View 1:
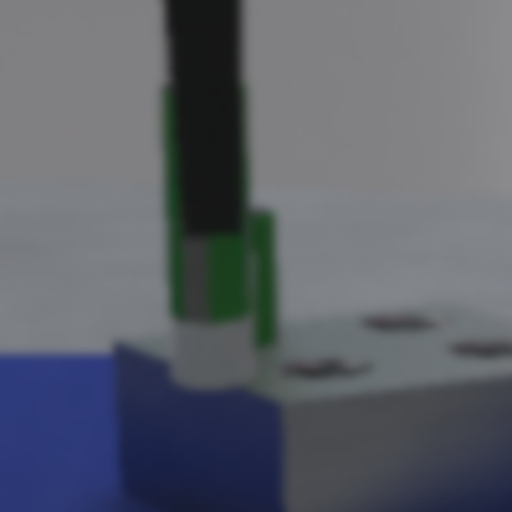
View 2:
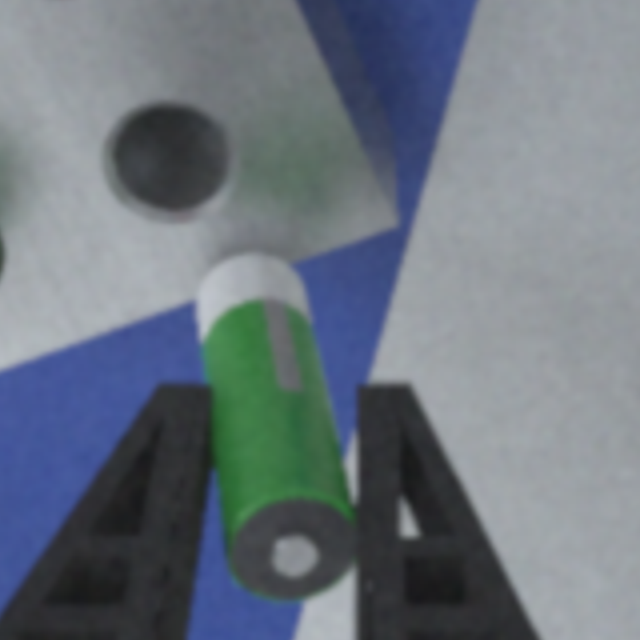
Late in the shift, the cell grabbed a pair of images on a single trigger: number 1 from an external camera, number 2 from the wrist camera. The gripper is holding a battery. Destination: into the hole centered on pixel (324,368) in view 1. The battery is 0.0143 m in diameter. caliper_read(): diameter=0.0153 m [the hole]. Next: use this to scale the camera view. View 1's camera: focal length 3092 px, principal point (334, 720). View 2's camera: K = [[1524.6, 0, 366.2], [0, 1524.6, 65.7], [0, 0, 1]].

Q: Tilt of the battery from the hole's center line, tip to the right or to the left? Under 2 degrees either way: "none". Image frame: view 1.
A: none
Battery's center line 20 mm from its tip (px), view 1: (209, 262)
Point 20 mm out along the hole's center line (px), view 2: (150, 238)
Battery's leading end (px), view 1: (213, 376)
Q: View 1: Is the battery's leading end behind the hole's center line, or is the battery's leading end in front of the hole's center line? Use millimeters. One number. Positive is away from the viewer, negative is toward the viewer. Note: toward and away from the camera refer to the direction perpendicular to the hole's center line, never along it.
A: -10.9
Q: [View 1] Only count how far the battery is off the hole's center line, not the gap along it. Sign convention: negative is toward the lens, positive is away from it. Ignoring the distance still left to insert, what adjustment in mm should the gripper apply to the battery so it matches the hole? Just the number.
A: 10.9
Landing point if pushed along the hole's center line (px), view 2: (251, 295)
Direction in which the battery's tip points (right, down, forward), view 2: [-0.16, -0.37, 0.91]
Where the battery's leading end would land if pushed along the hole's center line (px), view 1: (213, 383)
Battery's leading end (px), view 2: (251, 299)
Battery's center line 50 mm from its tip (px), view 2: (294, 549)
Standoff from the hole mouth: 1.2 mm
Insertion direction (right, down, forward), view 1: [0.03, 0.96, 0.29]
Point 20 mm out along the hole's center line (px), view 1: (320, 252)
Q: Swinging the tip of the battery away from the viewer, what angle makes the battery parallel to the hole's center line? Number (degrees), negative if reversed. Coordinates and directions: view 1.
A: -9
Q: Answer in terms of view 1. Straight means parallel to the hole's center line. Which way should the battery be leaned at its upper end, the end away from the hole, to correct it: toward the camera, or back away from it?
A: Back away from it
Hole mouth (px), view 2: (170, 163)
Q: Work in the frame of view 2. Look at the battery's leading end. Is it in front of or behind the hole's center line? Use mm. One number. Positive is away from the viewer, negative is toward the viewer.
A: 17.1
